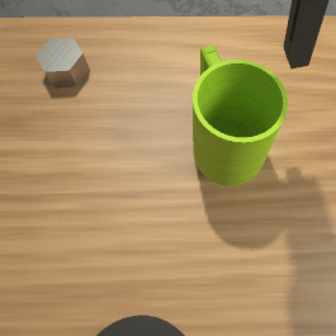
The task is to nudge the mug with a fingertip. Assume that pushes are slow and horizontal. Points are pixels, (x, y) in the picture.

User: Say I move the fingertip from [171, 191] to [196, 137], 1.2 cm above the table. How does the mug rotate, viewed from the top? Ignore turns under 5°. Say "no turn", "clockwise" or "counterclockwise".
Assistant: clockwise
